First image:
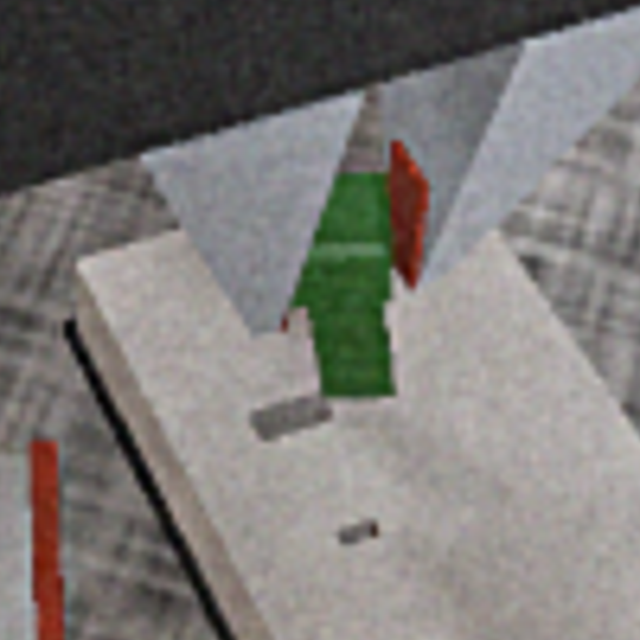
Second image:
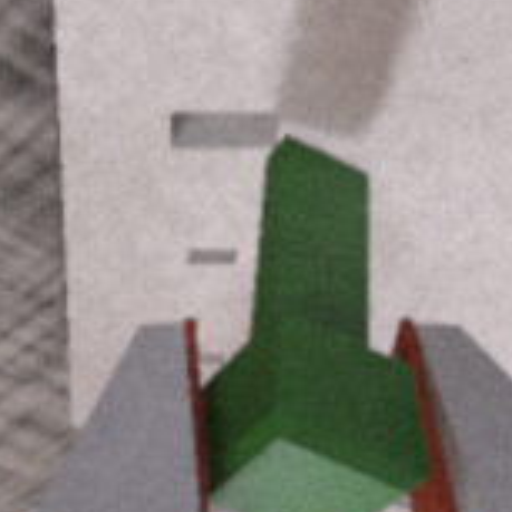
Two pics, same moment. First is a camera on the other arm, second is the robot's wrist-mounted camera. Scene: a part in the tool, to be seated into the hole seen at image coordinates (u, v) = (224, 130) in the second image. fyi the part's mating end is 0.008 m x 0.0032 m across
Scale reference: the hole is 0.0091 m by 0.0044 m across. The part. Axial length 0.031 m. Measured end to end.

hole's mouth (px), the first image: (291, 416)
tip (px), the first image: (359, 388)
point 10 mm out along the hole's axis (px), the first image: (295, 359)
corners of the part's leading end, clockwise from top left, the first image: (322, 378), (395, 374), (395, 398), (323, 401)
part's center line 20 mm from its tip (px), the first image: (341, 276)
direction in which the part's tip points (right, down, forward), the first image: [0.20, 0.69, 0.69]
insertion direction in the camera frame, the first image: [0.04, 0.72, 0.69]
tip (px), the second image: (317, 163)
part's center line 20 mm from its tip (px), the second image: (309, 357)
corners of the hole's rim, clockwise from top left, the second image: (171, 111), (281, 111), (276, 148), (169, 148)
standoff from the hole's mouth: 2.8 mm
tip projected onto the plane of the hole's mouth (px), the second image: (313, 139)
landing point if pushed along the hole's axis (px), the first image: (357, 403)
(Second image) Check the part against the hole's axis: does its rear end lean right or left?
left
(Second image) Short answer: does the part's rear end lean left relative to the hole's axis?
yes
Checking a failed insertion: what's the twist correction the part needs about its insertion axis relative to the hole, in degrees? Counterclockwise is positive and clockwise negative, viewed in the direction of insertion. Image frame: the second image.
26°
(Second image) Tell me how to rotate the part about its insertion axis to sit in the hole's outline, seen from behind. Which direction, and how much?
Counterclockwise, 26 degrees
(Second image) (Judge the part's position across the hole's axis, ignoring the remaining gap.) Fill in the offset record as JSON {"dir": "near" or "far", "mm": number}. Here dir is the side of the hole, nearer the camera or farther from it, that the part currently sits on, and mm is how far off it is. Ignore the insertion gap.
{"dir": "far", "mm": 2.6}
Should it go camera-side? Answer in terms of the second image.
Yes.
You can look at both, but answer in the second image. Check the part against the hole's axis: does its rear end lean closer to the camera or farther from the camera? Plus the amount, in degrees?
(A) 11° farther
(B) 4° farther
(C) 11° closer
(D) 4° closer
D
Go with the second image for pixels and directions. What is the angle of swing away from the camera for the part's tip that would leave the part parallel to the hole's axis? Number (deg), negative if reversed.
-4
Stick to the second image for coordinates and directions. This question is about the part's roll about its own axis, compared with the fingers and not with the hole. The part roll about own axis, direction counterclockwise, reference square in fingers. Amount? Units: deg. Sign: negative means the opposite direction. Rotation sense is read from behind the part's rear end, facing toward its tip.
-26
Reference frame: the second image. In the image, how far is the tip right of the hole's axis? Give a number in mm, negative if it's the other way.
7.2
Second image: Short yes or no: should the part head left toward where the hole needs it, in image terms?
Yes
